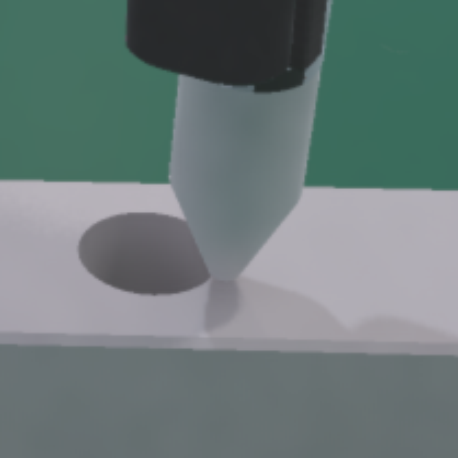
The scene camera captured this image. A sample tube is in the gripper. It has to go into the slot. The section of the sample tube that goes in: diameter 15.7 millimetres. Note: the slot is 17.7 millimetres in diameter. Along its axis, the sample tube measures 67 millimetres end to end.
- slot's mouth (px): (148, 252)
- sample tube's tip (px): (224, 270)
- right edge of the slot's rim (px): (219, 259)
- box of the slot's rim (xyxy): [78, 212, 219, 295]
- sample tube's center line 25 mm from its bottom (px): (245, 106)
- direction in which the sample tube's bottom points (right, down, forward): [-0.01, 0.83, 0.56]
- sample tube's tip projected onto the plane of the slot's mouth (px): (223, 278)
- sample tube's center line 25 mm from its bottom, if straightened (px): (241, 94)
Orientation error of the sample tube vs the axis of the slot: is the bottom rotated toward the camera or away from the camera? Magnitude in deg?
away, 5.5 deg
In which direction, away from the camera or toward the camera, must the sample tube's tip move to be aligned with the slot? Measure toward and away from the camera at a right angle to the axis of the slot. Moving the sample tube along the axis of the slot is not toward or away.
away
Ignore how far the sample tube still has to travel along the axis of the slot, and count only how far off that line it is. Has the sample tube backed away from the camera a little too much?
No
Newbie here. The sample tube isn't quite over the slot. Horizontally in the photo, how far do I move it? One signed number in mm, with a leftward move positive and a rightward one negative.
+9.4 mm
